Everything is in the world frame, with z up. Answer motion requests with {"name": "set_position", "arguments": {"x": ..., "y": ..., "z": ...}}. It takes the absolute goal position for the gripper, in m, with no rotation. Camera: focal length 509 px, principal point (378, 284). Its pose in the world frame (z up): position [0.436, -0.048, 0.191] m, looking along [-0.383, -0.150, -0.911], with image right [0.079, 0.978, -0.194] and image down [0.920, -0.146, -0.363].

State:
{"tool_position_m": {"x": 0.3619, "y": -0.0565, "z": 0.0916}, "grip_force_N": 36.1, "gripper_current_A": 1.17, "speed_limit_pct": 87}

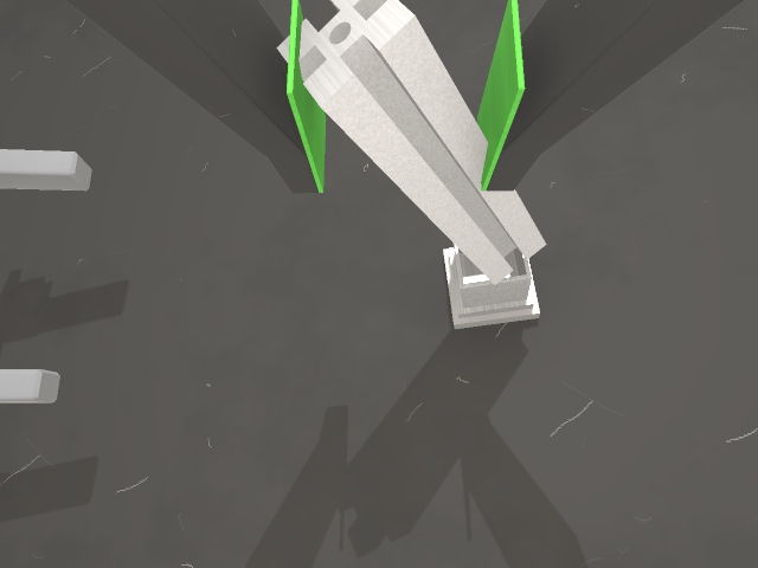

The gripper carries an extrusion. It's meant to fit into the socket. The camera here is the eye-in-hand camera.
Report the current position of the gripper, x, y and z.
{"x": 0.3619, "y": -0.0565, "z": 0.0916}
